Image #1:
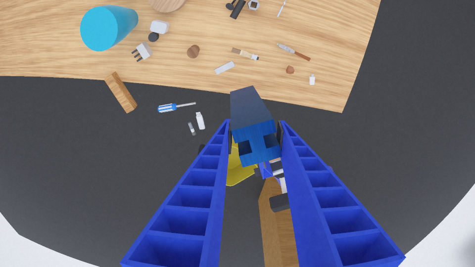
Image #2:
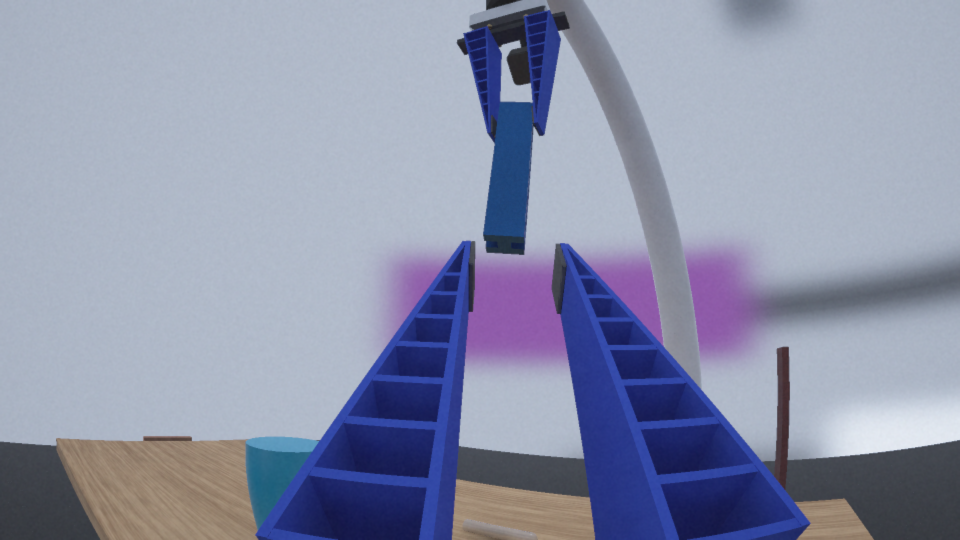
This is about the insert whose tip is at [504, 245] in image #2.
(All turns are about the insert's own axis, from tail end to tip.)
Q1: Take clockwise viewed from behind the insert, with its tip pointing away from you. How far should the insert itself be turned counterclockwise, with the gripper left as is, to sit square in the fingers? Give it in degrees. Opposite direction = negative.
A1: -17
